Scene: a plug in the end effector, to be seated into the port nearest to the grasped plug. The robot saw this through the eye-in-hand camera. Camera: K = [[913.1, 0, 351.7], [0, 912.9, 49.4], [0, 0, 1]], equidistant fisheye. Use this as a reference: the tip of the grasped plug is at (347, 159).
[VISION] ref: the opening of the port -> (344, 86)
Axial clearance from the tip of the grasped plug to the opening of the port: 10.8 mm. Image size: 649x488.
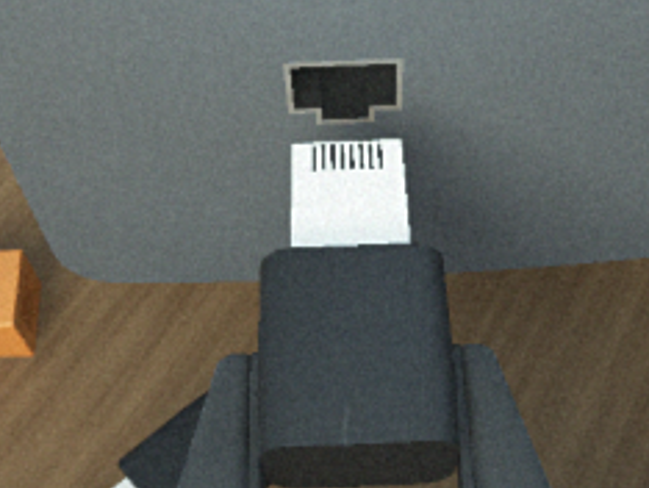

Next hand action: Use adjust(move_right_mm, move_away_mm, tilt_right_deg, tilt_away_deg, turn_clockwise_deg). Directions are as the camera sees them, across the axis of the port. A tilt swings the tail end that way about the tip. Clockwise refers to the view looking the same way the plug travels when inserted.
adjust(0.0, 0.0, 0, 0, 0)
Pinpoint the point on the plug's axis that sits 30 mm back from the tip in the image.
(358, 415)
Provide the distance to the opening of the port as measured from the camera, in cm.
10.8 cm
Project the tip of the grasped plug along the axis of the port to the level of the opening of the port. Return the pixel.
(344, 86)
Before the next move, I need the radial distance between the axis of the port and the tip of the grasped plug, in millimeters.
0.0 mm
